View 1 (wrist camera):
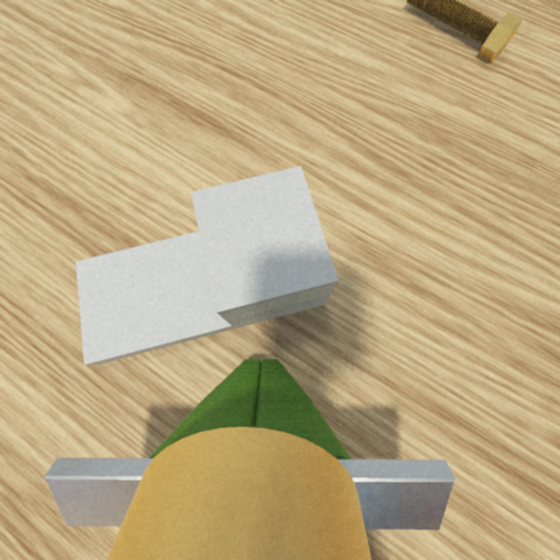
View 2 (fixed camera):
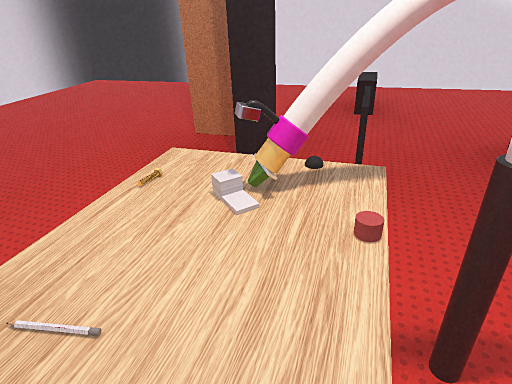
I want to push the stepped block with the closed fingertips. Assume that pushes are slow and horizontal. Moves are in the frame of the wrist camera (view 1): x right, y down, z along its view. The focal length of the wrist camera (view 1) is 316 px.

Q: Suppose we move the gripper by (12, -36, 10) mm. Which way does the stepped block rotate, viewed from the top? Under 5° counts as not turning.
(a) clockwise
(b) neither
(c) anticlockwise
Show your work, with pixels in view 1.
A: The push goes from (262, 375) to (291, 286).
In view 1, it goes mostly up.
The center of mass is at (235, 265). Projected to the push's height, it's at (237, 269).
The push's line passes right of the center of mass.
Pushing up, right of the center of mass, turns it counterclockwise.
Answer: c
